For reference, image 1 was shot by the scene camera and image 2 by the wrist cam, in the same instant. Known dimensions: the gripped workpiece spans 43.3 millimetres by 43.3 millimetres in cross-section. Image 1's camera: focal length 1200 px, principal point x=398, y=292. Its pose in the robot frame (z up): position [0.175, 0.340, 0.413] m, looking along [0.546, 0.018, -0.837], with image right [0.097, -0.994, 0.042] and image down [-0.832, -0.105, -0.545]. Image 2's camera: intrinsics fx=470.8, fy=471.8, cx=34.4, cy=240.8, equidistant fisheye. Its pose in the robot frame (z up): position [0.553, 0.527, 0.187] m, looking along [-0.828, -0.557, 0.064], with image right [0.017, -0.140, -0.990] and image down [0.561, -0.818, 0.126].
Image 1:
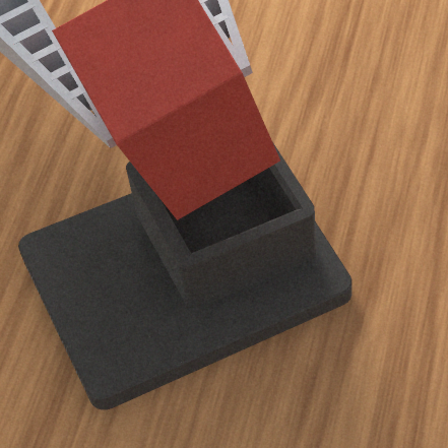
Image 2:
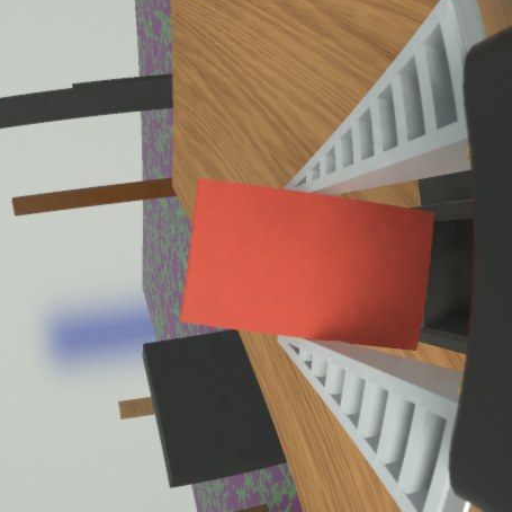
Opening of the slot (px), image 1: x=219, y=187
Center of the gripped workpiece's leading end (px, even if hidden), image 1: x=201, y=142
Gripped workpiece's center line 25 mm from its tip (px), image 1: x=186, y=117
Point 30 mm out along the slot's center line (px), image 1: x=212, y=137
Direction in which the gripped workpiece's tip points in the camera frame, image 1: [0.05, 0.22, 0.97]
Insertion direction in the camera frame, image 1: [-0.04, 0.54, 0.84]
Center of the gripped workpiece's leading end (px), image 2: x=401, y=278
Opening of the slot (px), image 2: x=454, y=278
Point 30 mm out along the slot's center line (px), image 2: x=402, y=292
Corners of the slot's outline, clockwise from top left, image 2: x=415, y=222, x=490, y=217, x=494, y=344, x=421, y=327
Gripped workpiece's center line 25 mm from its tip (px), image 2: x=340, y=270
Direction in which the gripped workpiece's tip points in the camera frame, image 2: [0.94, 0.12, -0.32]
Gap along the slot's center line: 29.9 mm
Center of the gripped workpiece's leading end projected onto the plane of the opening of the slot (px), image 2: x=453, y=266
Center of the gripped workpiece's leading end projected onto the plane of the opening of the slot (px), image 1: x=208, y=192

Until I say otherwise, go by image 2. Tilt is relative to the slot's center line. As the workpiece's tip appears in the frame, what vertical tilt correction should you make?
Tip tilted up

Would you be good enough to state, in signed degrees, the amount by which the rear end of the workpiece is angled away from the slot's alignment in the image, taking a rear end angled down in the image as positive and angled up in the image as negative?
-17°

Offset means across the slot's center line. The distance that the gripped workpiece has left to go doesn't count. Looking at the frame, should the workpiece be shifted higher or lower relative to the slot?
Lower

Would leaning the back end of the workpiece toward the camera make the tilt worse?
No

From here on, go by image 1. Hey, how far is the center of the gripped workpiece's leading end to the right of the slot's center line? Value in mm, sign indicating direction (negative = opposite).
-4.4

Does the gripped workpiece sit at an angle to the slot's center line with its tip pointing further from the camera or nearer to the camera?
Further
